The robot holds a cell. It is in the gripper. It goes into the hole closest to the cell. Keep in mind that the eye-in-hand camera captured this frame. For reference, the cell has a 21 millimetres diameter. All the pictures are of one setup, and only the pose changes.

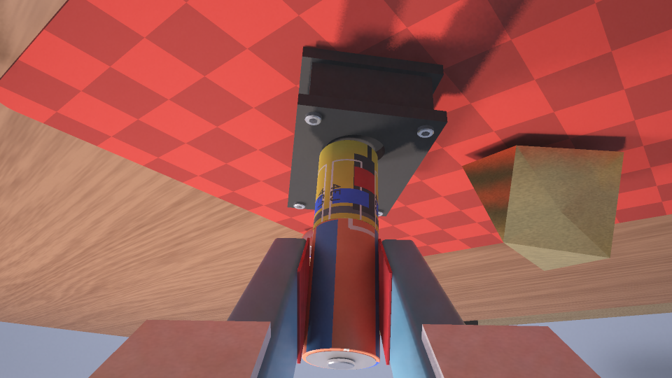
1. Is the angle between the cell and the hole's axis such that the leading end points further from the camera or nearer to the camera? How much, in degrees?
Further, 9.8 degrees
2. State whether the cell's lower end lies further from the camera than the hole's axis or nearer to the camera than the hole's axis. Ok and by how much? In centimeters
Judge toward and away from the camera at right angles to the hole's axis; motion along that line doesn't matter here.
Further, 0.07 cm
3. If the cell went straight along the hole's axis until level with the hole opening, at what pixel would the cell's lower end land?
(348, 151)
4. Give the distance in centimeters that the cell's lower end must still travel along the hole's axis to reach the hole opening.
0.29 cm

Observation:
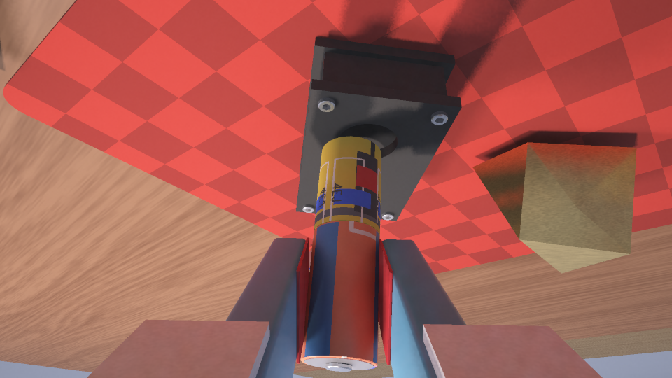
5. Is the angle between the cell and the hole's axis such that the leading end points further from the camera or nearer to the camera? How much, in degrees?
Nearer, 0.1 degrees
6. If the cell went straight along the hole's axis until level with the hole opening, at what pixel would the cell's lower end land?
(351, 142)
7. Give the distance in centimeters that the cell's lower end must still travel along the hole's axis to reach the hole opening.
0.48 cm

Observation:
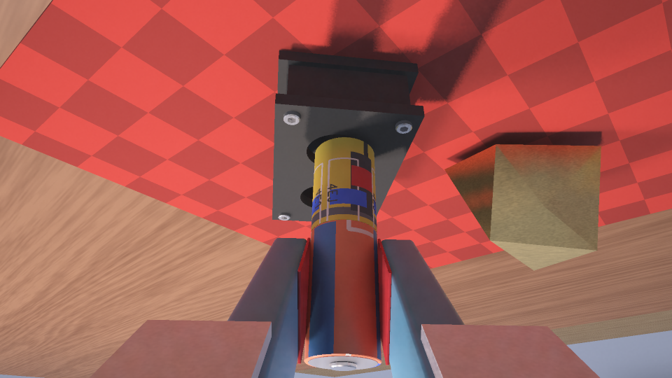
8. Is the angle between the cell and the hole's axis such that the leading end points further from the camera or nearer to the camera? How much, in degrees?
Further, 2.1 degrees
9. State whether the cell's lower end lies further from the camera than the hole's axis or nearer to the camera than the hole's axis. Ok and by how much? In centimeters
Nearer, 0.20 cm
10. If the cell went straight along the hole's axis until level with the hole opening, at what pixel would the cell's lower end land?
(344, 149)
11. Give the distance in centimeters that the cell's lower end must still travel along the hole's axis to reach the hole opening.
0.26 cm
